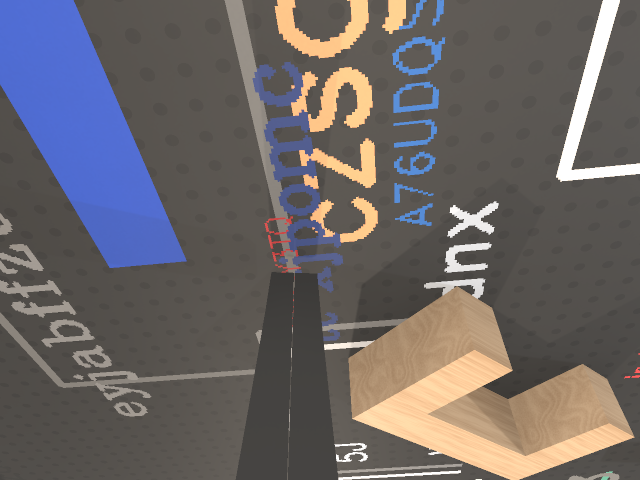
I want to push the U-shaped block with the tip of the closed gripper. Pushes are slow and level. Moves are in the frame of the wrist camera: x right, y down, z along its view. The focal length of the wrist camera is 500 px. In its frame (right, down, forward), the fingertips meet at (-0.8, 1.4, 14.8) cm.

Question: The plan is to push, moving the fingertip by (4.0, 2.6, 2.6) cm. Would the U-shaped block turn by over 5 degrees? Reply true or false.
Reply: false

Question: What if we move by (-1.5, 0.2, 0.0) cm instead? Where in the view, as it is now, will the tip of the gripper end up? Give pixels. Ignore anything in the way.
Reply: (242, 295)

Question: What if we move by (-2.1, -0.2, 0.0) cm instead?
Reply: (222, 283)

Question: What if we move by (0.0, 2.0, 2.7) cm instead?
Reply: (298, 338)
